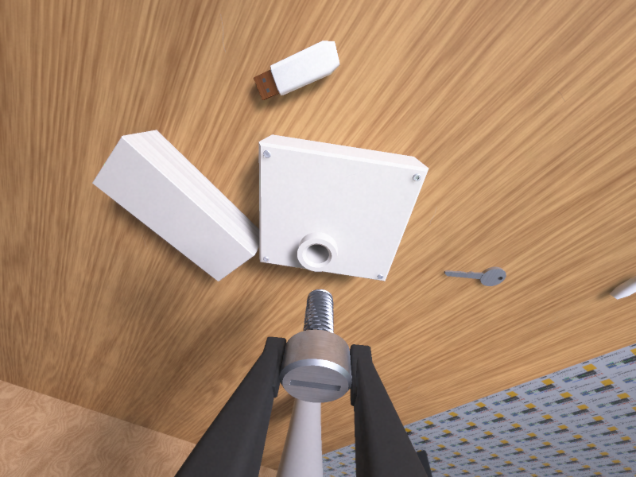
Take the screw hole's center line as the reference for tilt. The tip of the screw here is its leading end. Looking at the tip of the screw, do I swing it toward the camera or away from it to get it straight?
Toward
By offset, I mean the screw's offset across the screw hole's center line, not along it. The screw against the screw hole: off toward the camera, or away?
away
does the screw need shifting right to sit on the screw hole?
no
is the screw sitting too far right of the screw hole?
yes
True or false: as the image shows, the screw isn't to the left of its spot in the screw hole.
True
